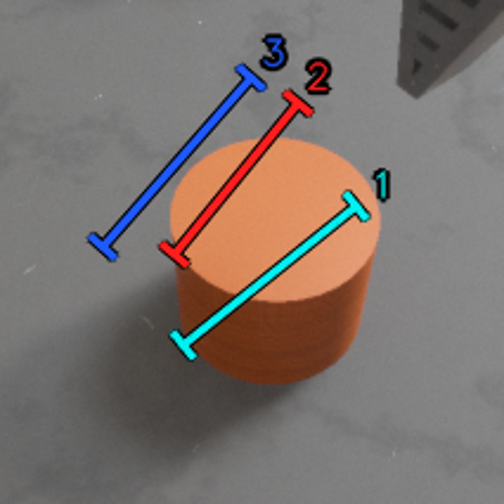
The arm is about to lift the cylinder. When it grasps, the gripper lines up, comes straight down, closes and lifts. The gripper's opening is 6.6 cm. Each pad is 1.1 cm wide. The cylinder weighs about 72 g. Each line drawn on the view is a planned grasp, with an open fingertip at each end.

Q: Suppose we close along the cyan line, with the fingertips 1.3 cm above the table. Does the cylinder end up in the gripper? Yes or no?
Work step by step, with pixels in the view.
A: Open fingertips: (183, 345) and (356, 206)
Way in: clear.
The fingers overlap it by 2.7 cm from their tips.
Width at the pads: 5.0 cm
Once gripped, the pads press on it head-on.
Weight: about 72 g
Center of mass: (272, 263), 0.1 cm horizontally from the middle of where it's gripped
The pads can hold that.
Answer: Yes
